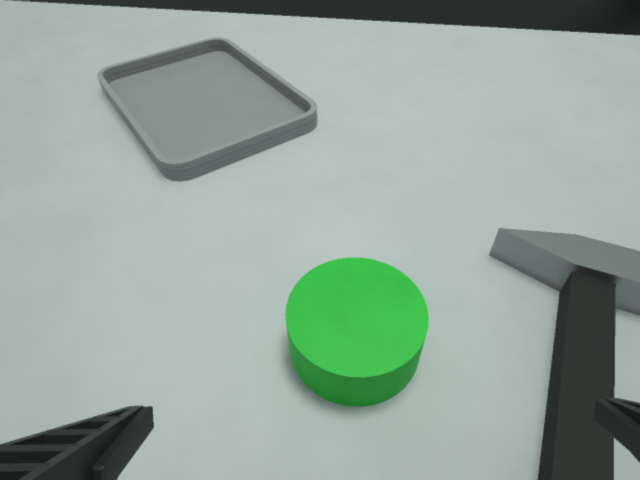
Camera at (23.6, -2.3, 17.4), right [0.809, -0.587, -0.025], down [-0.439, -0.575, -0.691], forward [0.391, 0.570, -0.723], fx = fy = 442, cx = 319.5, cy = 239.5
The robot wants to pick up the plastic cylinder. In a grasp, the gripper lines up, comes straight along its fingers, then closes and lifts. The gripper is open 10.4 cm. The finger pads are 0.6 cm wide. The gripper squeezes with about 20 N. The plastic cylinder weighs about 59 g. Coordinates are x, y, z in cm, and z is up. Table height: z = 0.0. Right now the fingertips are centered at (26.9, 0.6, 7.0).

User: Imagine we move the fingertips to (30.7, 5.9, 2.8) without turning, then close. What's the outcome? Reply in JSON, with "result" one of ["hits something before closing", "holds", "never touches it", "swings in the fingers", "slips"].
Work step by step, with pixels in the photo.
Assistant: Open fingertips: (225, 297) and (481, 292)
Their height above the table: 2.8 cm
Way in: clear.
Between the pads: nothing. They close 0.1 cm to the side of it.
Answer: {"result": "never touches it"}
